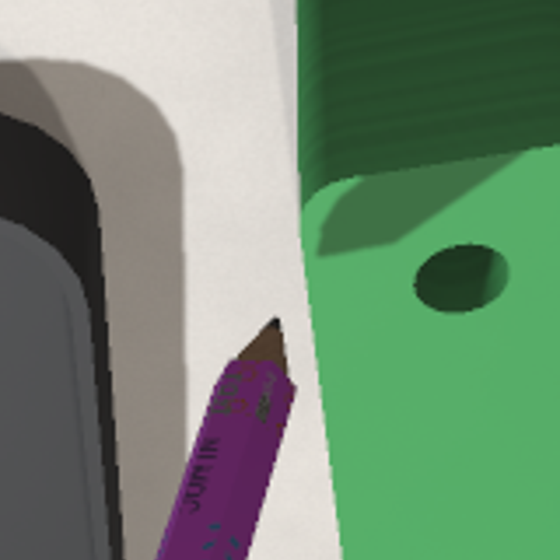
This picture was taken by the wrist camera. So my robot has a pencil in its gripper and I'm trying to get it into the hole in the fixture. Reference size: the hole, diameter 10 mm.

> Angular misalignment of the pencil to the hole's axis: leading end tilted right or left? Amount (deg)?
Right, 11.1°
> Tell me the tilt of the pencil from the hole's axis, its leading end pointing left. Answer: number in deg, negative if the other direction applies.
-11.1
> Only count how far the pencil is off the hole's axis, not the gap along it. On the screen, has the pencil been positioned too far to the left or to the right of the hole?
It has been positioned too far to the left.
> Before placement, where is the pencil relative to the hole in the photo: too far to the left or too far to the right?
It's too far to the left.
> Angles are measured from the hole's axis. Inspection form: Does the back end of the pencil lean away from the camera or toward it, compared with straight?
The back end leans 4.4° toward the camera.
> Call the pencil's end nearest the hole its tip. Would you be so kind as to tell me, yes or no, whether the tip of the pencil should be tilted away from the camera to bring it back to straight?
No
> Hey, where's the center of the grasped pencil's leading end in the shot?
(276, 320)
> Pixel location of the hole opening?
(461, 279)
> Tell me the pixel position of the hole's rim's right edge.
(509, 273)
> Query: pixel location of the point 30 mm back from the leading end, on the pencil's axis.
(213, 519)
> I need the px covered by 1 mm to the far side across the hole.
6.9
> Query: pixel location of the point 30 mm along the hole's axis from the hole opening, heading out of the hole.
(482, 487)
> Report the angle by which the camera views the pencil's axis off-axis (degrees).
41.2°
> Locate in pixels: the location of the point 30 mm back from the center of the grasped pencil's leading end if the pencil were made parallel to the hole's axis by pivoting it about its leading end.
(275, 534)
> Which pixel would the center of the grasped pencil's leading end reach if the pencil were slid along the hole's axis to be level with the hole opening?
(276, 274)
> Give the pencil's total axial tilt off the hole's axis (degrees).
12.0°
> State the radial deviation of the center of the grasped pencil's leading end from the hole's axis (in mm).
19.9 mm
